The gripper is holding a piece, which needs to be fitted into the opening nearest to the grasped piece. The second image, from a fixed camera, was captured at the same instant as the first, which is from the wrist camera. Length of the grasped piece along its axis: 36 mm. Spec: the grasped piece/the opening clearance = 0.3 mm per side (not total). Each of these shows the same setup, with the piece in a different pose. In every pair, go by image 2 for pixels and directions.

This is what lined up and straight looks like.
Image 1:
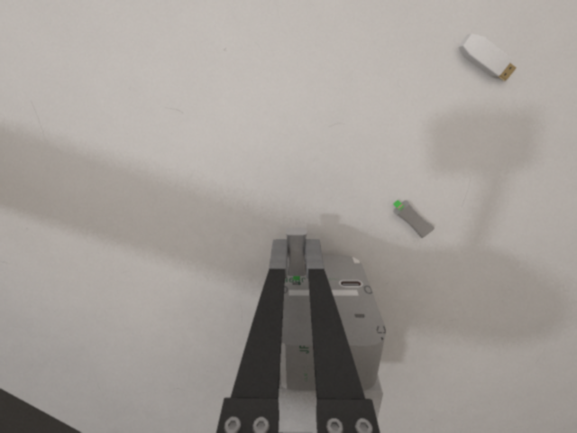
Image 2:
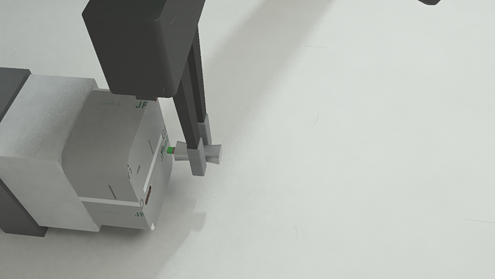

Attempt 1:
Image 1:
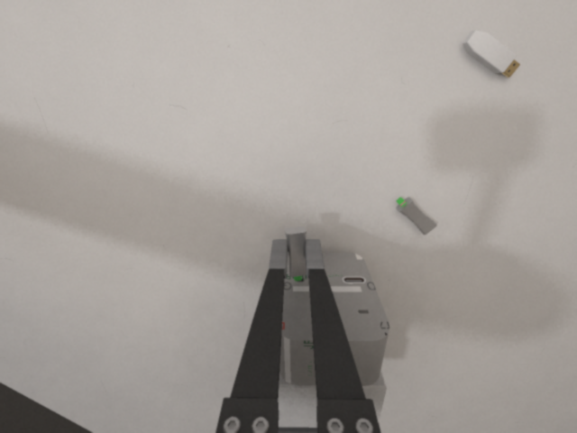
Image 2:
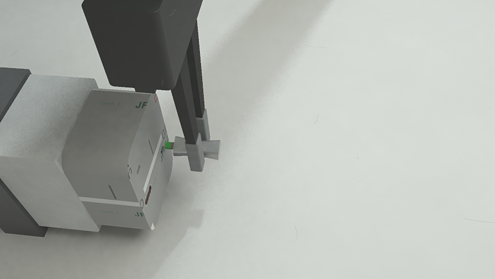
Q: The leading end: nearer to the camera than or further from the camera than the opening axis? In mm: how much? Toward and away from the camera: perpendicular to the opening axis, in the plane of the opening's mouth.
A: Nearer, 1.6 mm

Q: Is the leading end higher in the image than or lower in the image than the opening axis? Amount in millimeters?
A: Higher, 3.1 mm

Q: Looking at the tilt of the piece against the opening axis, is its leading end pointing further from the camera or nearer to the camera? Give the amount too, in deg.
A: Nearer, 4.0 degrees
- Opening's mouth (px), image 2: [162, 149]
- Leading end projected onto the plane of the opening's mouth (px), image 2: [161, 144]

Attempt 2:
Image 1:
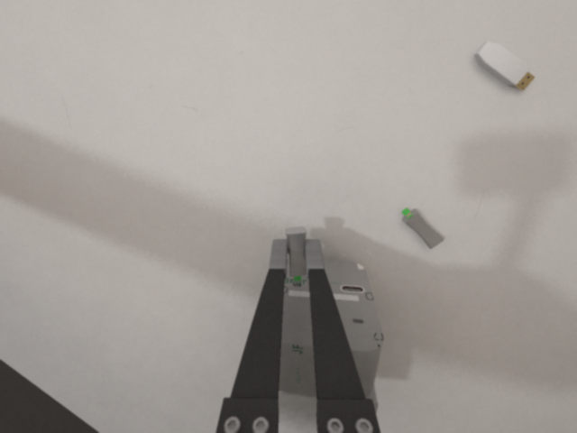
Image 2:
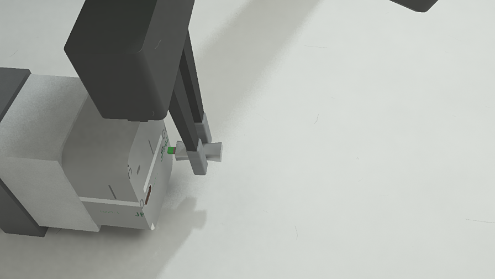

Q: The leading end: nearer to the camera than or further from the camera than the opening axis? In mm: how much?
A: Nearer, 0.1 mm

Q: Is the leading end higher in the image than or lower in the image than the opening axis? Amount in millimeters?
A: Lower, 0.2 mm

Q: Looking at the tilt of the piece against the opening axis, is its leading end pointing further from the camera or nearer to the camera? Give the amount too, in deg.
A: Nearer, 2.3 degrees
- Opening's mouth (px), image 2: [162, 149]
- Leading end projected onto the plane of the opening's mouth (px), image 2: [162, 149]
